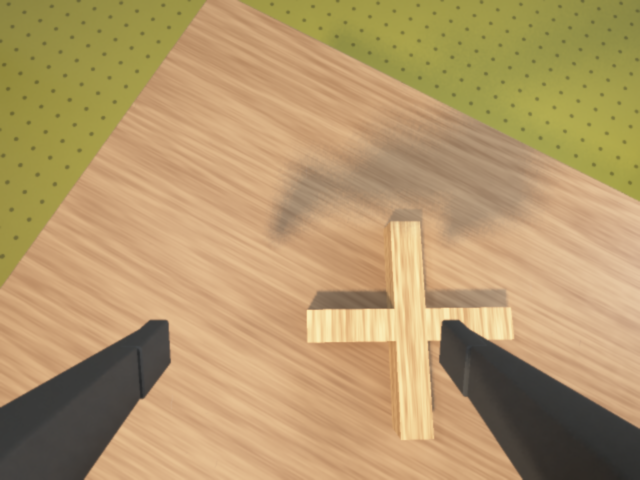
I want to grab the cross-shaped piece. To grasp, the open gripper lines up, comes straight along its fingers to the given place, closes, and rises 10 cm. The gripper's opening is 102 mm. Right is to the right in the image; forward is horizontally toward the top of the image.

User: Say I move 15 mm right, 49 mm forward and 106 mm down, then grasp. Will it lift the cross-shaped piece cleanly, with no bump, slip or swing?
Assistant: No
